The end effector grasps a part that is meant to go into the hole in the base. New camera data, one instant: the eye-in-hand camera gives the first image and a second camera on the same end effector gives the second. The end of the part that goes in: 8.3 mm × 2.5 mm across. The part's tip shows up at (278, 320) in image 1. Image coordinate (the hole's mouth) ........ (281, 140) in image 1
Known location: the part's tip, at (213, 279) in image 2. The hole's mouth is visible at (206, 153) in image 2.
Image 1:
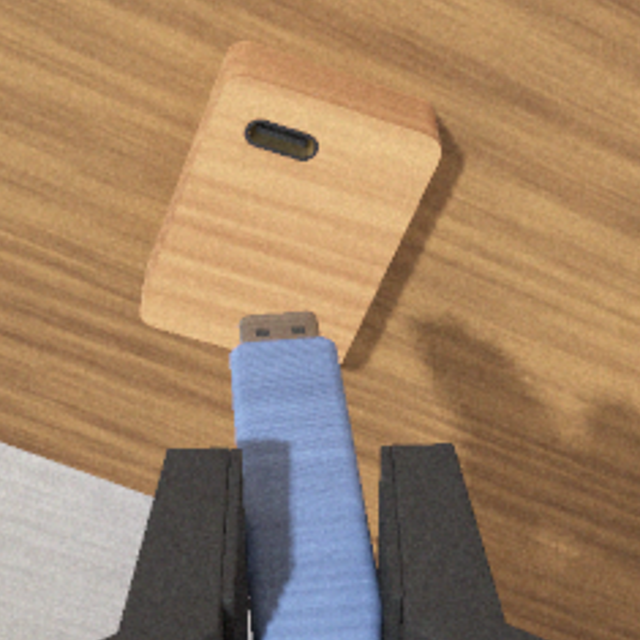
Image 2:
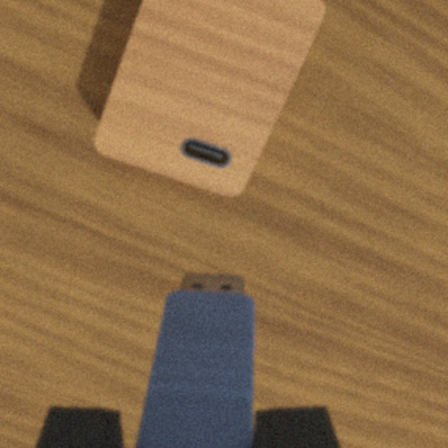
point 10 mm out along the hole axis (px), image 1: (280, 180)
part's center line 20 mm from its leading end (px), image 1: (295, 455)
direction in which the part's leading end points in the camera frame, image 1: [-0.14, -0.55, 0.83]
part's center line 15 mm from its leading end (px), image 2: (205, 356)
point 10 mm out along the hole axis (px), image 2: (207, 178)
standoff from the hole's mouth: 0.0384 m
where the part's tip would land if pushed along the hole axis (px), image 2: (205, 153)
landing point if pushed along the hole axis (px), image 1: (282, 139)
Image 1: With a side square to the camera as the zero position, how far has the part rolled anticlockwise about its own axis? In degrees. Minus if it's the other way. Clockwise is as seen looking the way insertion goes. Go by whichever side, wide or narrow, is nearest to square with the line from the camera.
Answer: -4.7
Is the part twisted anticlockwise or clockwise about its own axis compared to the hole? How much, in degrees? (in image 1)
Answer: anticlockwise, 20.7°
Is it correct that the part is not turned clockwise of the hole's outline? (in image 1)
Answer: Yes
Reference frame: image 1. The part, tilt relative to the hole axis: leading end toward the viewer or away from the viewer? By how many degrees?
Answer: toward, 1.7°
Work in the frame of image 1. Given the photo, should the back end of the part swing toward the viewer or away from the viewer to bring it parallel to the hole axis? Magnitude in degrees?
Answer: toward, 1.7°
